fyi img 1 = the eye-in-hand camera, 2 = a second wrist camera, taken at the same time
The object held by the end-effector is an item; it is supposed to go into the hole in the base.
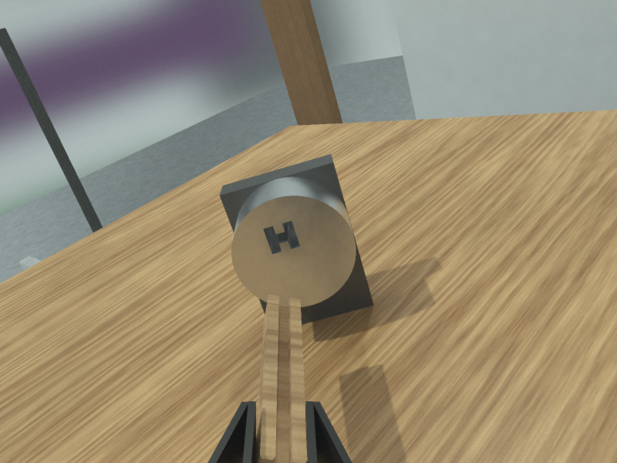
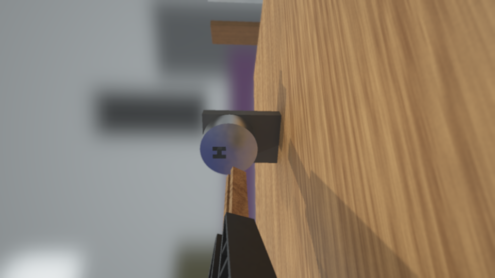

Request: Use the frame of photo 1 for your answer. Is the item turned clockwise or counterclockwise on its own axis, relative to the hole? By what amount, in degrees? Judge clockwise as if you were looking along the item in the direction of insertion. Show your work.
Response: Across its tip, its midline runs from [267, 307] to [295, 311]
Matched to the hole, that would run from [268, 313] to [295, 306]
So it's rolled about 27° clockwise
Answer: 27° clockwise
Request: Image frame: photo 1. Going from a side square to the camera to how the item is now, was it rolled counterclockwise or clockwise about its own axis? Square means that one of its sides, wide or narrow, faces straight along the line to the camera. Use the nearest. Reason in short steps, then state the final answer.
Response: Across its tip, its midline runs from [267, 307] to [295, 311]
Square to the camera, that would run from [267, 309] to [296, 309]
So it's rolled about 9° clockwise
Answer: clockwise
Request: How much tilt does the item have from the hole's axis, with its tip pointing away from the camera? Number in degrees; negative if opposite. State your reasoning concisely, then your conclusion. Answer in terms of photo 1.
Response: If it were straight, the item would be seen about 32° from end-on
It's seen about 32° from end-on
Its tail end leans 32 - 32 = 0°
Answer: 0
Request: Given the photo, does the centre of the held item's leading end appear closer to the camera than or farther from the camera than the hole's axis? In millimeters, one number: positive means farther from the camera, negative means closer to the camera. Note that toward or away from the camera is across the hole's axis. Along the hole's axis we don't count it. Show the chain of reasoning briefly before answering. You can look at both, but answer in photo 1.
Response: Photo 1: tip at [281, 309], hole at [281, 237]
Photo 2: tip at [236, 174], hole at [219, 152]
Let g be the gap along the axis, d the offset away from photo 1's camera, and s the offset to the right in photo 1
s ≈ 0.4 mm
In photo 1 it looks 24.3 mm out along the axis: 0.42 g + 0.91 d = 24.3
In photo 2 it looks 14.4 mm across the axis (right is positive): 0.98 d + 0.18 s = 14.4
Solving: g = 26.2 mm, d = 14.6 mm
Answer: 14.6
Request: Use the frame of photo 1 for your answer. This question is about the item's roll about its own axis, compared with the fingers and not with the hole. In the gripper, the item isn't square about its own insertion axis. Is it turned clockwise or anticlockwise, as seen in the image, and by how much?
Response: clockwise, 9°
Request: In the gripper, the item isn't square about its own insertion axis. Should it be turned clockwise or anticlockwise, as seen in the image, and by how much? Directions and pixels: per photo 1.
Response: anticlockwise, 9°
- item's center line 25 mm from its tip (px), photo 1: [281, 354]
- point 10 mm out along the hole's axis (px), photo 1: [281, 249]
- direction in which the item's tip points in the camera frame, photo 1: [-0.04, -0.41, 0.91]
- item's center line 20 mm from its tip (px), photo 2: [236, 190]
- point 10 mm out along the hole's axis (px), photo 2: [218, 158]
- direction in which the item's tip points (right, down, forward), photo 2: [-0.04, -0.41, 0.91]
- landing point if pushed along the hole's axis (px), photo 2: [236, 157]
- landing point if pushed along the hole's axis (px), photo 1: [282, 272]
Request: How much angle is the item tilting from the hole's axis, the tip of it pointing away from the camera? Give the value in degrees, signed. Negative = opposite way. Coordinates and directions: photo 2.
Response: 0
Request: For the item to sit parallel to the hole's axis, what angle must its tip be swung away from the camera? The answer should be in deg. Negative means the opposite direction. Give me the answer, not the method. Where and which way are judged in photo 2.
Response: 0
